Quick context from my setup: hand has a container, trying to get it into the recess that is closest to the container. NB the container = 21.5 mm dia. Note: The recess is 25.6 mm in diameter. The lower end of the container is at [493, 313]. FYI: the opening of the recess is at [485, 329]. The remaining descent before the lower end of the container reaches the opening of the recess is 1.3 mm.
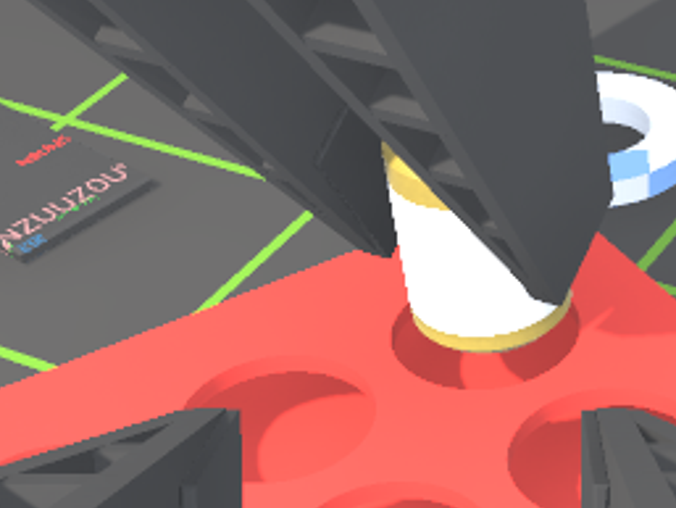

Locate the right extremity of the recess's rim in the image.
[580, 319]
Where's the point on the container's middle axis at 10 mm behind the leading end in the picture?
[484, 252]
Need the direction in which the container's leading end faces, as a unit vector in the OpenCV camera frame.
[0.09, 0.77, 0.63]
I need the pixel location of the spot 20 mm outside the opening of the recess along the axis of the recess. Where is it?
[472, 206]
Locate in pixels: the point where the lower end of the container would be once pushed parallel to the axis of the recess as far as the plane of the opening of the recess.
[494, 321]
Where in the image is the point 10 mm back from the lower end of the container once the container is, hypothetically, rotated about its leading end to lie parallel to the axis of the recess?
[487, 252]
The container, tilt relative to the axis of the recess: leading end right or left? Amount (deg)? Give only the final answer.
2 degrees right
